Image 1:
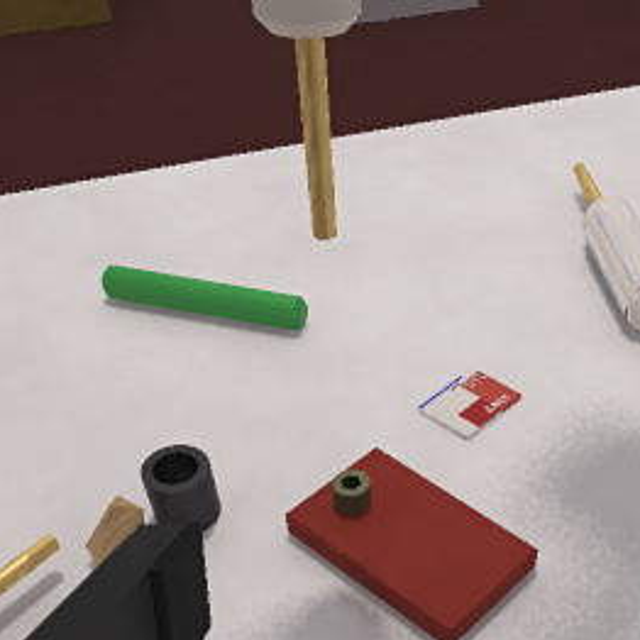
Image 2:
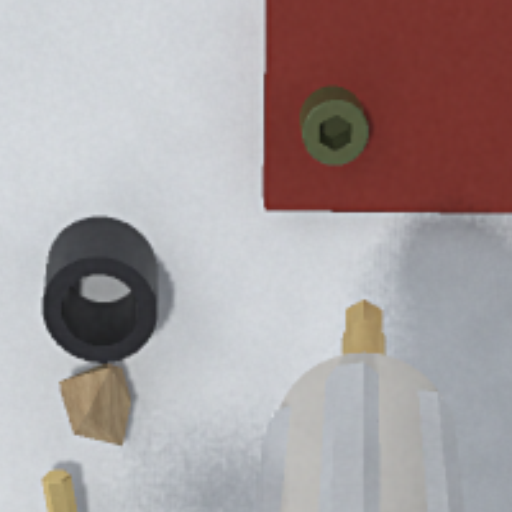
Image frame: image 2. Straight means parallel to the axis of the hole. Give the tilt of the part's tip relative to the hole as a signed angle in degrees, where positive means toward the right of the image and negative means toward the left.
+4.0°

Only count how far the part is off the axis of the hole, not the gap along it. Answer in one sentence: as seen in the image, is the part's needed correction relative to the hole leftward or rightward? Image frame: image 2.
Its needed correction is rightward.

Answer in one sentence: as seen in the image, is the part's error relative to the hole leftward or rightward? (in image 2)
Its error is leftward.

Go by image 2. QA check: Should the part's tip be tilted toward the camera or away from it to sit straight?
The tip should be tilted 7.4° toward the camera.

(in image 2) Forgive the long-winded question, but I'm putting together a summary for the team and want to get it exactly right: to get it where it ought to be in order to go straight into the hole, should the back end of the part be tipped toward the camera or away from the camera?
Away

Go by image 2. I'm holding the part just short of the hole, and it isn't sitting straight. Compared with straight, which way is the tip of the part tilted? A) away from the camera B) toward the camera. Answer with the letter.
A

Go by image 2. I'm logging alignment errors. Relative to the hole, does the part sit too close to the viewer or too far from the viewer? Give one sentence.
It sits too close to the viewer.
